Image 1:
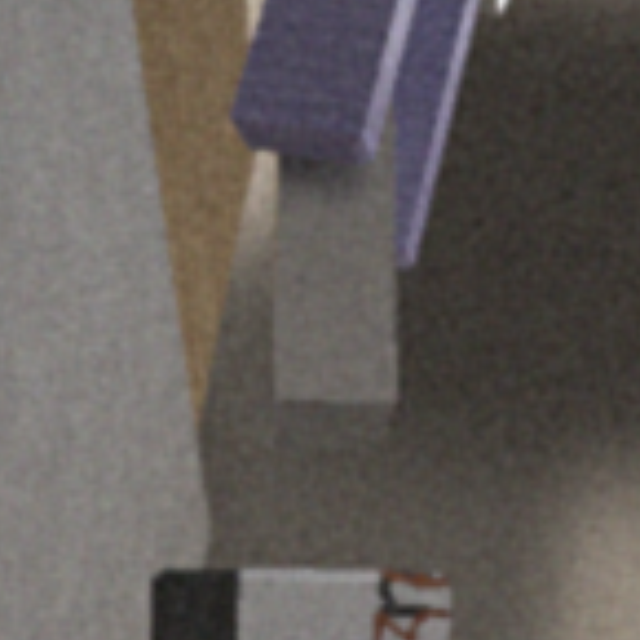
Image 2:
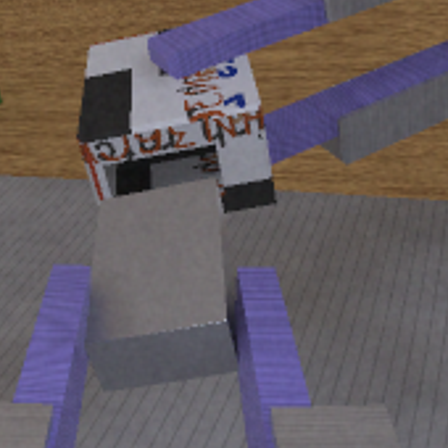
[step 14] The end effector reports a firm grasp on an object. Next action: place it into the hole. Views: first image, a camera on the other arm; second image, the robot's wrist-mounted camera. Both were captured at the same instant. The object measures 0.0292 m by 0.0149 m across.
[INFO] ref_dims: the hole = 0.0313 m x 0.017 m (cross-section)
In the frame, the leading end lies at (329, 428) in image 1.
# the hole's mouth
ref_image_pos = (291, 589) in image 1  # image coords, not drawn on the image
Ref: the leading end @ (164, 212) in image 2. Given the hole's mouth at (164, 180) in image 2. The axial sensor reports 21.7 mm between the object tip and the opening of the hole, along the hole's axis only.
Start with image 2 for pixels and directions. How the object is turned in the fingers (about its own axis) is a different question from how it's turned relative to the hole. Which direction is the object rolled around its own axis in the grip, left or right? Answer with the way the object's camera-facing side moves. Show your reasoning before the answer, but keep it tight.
Across its leading end, its midline runs from (108, 223) to (221, 201)
Square in the fingers, that would run from (106, 211) to (222, 213)
So it's rolled about 14° left
Answer: left
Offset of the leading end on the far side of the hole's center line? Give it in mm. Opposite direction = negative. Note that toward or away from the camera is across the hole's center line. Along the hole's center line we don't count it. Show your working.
Image 2: leading end at (164, 212), hole at (164, 180)
Image 1: leading end at (329, 428), hole at (291, 589)
Let g be the gap along the axis, d the offset away from image 2's camera, and s the offset to the right in image 2
s ≈ -0.5 mm
In image 2 it looks 8.0 mm out along the axis: 0.55 g + 0.84 d = 8.0
In image 1 it looks 21.7 mm out along the axis: 1.0 g - 0.01 d + 0.08 s = 21.7
Solving: g = 21.7 mm, d = -4.7 mm
Answer: -4.7
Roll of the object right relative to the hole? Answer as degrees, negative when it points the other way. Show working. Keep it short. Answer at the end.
Across its leading end, its midline runs from (108, 223) to (221, 201)
Matched to the hole, that would run from (108, 221) to (222, 203)
So it's rolled about 2° left
Answer: -2
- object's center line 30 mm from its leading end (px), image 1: (330, 220)
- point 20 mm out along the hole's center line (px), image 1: (294, 440)
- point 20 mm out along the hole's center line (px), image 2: (166, 223)
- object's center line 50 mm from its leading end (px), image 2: (162, 358)
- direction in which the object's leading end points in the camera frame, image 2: [0.04, -0.59, 0.81]
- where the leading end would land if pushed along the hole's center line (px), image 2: (162, 166)
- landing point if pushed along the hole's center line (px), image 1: (326, 589)
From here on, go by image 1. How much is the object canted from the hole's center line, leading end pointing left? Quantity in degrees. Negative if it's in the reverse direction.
0
